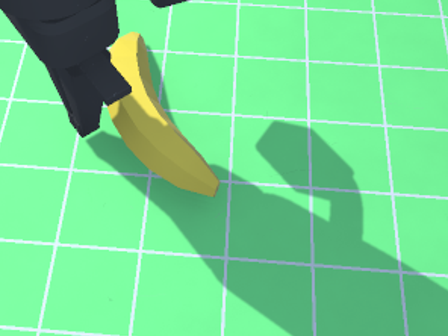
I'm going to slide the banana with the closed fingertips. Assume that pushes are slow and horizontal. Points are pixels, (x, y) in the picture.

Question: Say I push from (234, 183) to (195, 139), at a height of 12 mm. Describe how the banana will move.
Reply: It slides along with almost no turn.
